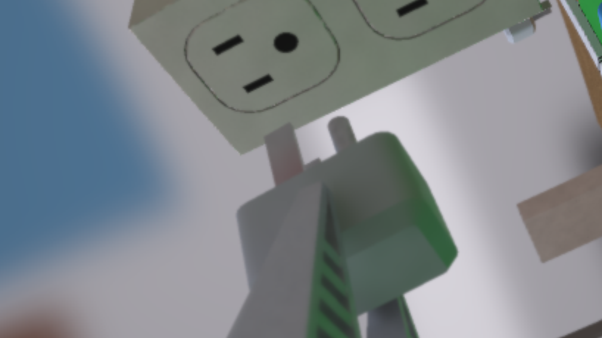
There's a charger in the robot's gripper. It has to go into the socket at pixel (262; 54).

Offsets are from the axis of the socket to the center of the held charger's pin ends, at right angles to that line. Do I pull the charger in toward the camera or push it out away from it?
Pull it in toward the camera, 10.3 mm.
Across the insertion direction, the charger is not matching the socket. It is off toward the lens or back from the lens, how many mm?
Back from the lens, 10.3 mm.
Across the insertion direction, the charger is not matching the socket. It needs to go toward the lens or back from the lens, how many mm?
Toward the lens, 10.3 mm.
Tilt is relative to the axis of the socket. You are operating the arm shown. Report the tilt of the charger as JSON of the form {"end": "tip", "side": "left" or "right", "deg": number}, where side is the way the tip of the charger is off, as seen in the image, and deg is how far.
{"end": "tip", "side": "left", "deg": 6}
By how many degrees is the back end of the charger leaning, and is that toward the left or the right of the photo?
6°, toward the right.
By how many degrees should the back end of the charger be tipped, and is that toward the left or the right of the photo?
6°, toward the left.
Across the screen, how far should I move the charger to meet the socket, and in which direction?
8.9 mm to the left
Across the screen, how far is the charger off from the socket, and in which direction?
8.9 mm to the right
